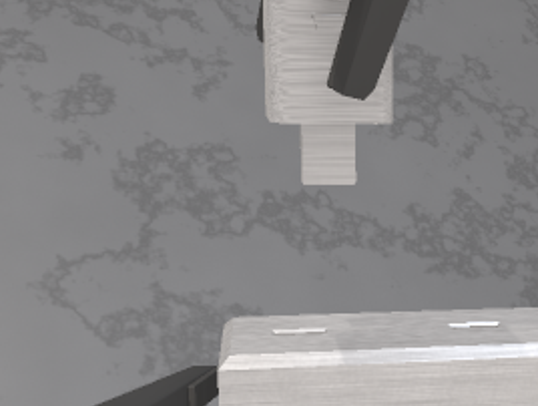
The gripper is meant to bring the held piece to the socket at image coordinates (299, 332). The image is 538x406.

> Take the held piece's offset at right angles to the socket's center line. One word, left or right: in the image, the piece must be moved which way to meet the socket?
left

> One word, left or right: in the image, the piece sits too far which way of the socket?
right

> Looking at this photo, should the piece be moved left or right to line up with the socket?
It should be moved left.

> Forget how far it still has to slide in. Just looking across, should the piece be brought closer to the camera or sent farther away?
farther away

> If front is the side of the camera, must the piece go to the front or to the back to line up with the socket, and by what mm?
To the back, 11.6 mm.

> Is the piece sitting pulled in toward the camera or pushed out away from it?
Pulled in toward the camera, 11.6 mm.
